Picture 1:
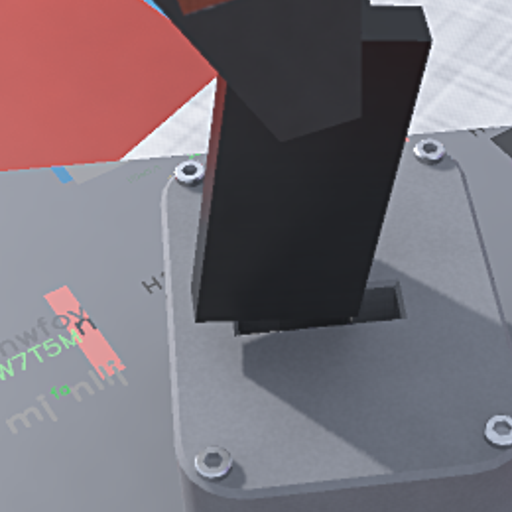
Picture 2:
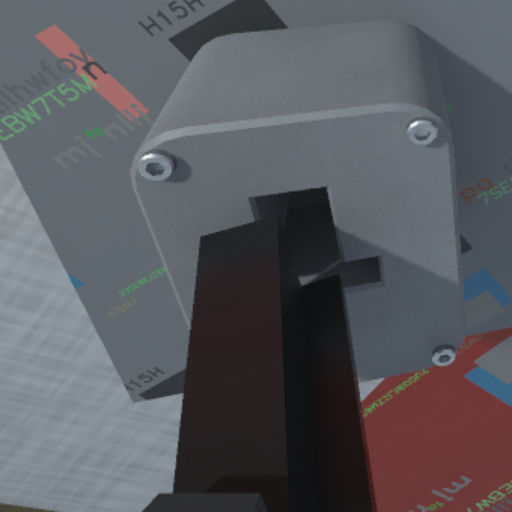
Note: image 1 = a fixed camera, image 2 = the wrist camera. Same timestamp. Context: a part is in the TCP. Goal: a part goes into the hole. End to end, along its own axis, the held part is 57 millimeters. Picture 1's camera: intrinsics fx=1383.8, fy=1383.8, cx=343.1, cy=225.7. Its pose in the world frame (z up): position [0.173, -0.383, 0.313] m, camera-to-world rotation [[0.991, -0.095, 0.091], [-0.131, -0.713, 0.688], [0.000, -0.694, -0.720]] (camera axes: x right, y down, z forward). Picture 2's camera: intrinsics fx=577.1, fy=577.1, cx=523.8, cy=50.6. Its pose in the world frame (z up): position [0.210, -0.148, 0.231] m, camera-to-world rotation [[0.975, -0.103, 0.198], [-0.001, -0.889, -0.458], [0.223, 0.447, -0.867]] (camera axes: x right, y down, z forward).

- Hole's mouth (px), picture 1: (311, 263)
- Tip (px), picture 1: (266, 256)
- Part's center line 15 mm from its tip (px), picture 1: (278, 193)
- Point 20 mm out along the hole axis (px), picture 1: (309, 176)
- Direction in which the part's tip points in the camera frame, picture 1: [-0.16, 0.66, 0.74]
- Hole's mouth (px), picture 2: (303, 248)
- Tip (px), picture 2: (259, 275)
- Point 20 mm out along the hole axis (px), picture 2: (289, 343)
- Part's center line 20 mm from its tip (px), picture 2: (259, 379)
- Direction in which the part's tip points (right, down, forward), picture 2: [-0.37, -0.48, 0.80]
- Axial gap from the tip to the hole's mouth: 3.9 mm
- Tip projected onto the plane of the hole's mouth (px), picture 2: (263, 258)
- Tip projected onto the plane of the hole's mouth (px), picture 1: (267, 272)
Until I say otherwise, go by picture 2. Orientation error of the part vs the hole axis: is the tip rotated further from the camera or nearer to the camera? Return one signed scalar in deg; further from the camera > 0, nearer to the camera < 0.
-0.5
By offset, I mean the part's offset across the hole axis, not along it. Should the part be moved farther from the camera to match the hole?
No
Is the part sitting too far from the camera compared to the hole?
Yes
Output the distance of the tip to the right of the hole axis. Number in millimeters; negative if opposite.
-6.6
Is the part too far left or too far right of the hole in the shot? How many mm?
Left, 6.6 mm
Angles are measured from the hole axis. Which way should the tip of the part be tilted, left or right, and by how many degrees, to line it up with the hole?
Right, 9.4 degrees
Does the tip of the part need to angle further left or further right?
Further right
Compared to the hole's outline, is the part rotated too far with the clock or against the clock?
against
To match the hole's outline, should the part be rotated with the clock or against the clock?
with
